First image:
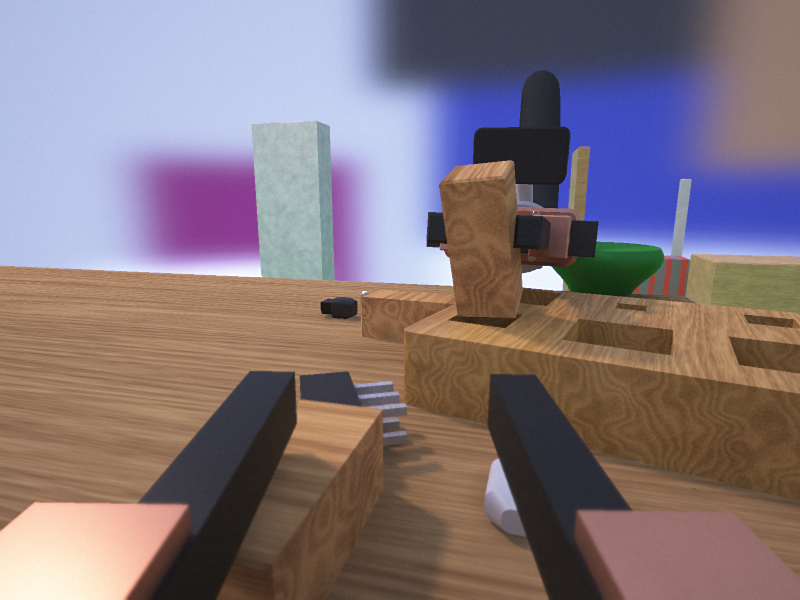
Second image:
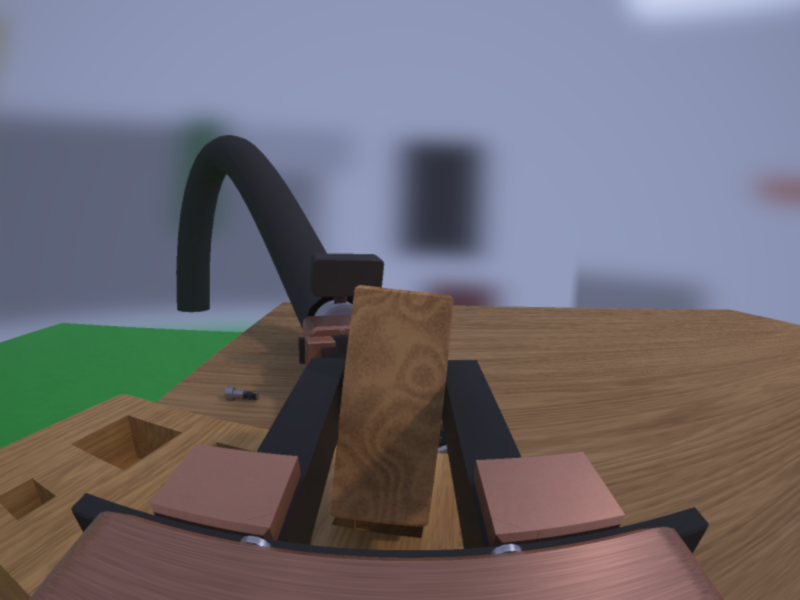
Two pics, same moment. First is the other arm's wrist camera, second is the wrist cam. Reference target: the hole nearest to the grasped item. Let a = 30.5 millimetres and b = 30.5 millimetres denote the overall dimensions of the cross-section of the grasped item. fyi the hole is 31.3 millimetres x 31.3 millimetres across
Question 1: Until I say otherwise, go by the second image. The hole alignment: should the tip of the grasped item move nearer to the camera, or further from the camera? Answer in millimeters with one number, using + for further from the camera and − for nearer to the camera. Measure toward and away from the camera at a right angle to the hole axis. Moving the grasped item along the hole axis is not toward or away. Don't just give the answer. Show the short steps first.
The second image: tip at (380, 507), hole at (384, 506)
The first image: tip at (491, 304), hole at (486, 317)
Let g be the gap along the axis, d the offset away from the second image's camera, and s the offset to the right in the second image
s ≈ -1.5 mm
In the second image it looks -0.6 mm out along the axis: 0.79 g + 0.62 d = -0.6
In the first image it looks 7.1 mm out along the axis: 0.97 g - 0.24 d + 0.04 s = 7.1
Solving: g = 5.4 mm, d = -7.9 mm
Answer: +7.9
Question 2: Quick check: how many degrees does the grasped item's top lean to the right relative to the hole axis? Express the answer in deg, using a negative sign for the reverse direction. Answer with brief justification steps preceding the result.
Tip at (380, 507)
50 mm back along its center line: (395, 367)
If it were straight, that would be at (382, 374)
The difference has a component of 13.2 px to the right
At about 3.14 px/mm, that's 13.2 / 3.14 = 4.2 mm
Its top leans asin(4.2 / 50) = 5° that way, so its tip points to the left
Answer: +5
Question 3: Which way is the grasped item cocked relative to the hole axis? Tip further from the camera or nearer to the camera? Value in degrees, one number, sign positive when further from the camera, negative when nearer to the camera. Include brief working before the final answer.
If it were straight, the grasped item would be seen about 52° from end-on
It's seen about 69° from end-on
Its top leans 69 - 52 = 17° further from the camera, so its tip points nearer to the camera
Answer: -17
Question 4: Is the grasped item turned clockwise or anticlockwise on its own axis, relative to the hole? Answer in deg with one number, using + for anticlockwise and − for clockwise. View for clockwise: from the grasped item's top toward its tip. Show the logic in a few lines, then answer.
Across its tip, its midline runs from (340, 502) to (420, 511)
Matched to the hole, that would run from (341, 500) to (420, 513)
So it's rolled about 9° anticlockwise
Answer: +9
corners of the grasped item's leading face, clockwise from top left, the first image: (471, 292), (520, 292), (513, 318), (460, 317)
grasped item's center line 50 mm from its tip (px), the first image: (482, 218)
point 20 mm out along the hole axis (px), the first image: (487, 280)
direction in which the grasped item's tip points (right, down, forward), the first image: [0.18, 0.88, 0.45]
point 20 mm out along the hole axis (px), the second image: (385, 462)
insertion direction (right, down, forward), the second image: [-0.04, 0.99, 0.13]
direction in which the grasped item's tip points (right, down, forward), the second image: [-0.11, 0.98, -0.17]
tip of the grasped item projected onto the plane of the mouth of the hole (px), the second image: (379, 518)
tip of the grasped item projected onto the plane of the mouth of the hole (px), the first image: (490, 314)
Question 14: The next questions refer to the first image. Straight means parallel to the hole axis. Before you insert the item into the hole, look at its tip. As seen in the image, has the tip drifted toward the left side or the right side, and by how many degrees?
The right side, 7 degrees
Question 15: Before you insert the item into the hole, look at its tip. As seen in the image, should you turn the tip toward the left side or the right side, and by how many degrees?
The left side, 7 degrees
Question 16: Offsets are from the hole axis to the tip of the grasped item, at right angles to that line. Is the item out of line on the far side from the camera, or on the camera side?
On the far side from the camera, 7.6 mm.
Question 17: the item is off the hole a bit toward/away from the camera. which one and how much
away, 7.6 mm
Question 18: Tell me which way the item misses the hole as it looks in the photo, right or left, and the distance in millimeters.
Right, 2.6 millimeters
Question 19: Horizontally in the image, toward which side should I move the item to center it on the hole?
The left.
